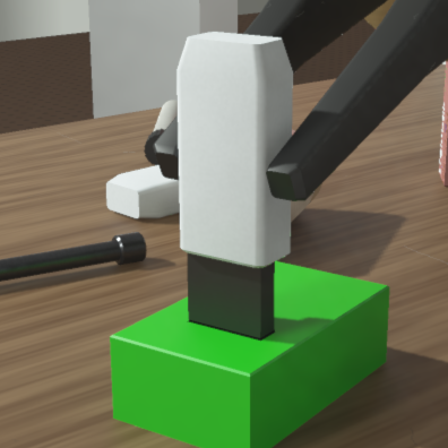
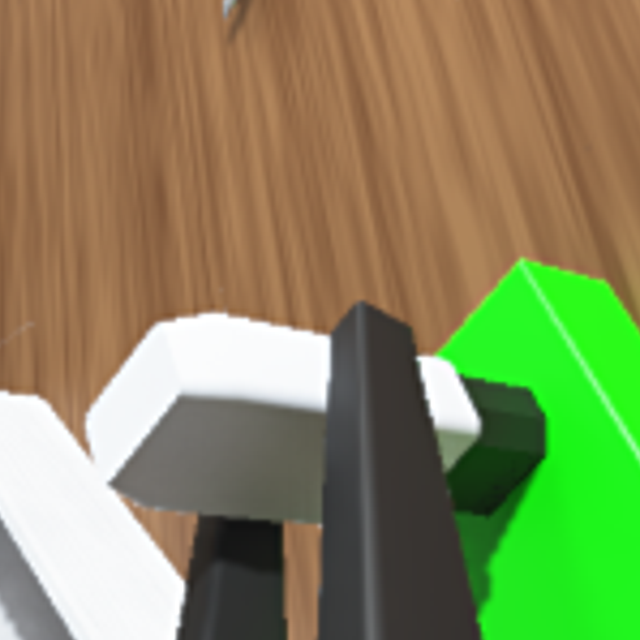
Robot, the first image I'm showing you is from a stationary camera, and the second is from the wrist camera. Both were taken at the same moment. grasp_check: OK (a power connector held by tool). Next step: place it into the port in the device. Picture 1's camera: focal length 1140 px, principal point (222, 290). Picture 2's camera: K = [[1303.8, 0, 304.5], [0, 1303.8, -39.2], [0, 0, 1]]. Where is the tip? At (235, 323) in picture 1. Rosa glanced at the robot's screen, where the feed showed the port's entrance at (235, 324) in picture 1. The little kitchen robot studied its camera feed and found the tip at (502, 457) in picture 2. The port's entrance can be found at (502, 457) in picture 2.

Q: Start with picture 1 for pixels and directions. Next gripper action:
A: It's lined up and straight, so slide it straight in.

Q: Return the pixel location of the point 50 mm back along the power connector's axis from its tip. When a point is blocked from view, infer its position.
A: (234, 66)

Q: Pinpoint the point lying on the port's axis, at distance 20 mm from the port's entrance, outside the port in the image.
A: (235, 226)

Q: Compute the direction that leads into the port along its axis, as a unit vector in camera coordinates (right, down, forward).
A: [0.01, 0.93, 0.36]

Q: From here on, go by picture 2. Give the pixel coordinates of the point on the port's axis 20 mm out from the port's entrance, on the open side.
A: (385, 441)

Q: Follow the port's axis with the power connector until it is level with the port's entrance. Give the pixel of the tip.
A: (502, 458)

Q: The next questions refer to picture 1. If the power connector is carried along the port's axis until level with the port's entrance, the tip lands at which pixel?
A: (235, 323)
